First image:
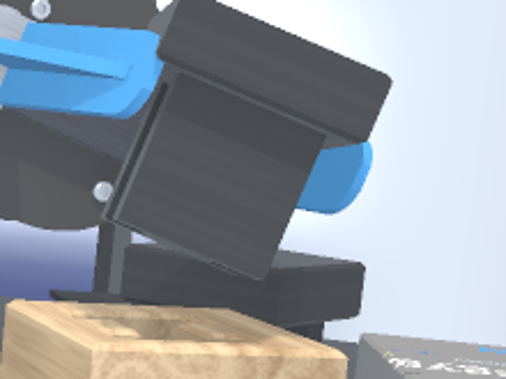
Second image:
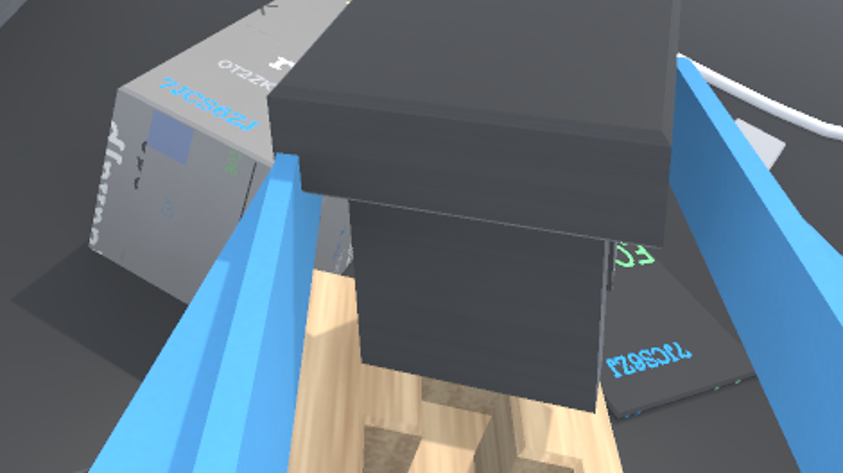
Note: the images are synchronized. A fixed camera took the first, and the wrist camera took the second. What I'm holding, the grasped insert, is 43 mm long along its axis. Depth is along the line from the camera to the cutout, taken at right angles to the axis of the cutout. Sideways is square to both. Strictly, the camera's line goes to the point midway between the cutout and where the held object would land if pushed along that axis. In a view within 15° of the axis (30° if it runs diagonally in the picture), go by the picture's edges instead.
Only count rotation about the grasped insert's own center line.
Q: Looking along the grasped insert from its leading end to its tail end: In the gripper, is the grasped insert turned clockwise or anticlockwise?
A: anticlockwise
